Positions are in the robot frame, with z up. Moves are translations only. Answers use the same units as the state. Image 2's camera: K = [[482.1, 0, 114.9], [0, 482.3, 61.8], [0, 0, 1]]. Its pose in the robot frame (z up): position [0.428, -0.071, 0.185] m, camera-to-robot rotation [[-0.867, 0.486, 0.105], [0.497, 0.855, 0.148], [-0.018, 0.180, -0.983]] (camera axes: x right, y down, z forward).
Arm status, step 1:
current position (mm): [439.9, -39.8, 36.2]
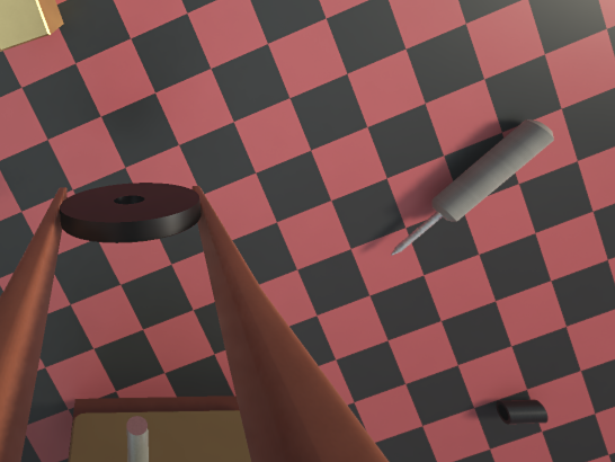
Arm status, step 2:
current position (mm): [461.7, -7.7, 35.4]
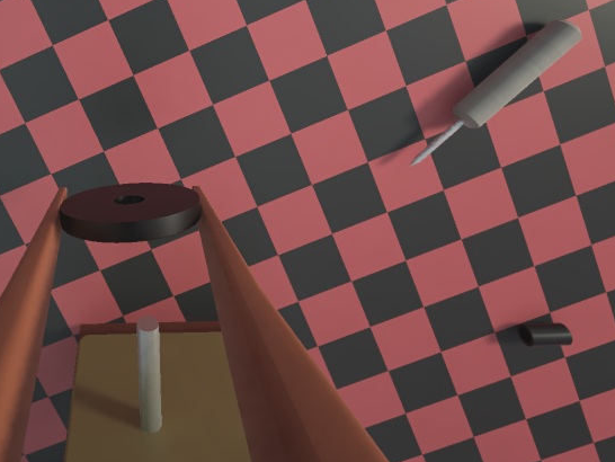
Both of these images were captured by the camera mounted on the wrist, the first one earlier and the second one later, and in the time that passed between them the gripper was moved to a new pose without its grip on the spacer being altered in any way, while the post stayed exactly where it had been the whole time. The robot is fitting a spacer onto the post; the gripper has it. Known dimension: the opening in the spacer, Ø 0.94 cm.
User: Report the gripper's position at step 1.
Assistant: [439.9, -39.8, 36.2]

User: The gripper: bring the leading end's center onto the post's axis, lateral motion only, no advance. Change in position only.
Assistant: [-3.6, 1.9, 0.1]

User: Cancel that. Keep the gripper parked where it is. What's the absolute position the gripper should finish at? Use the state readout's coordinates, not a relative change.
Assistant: [461.7, -7.7, 35.4]
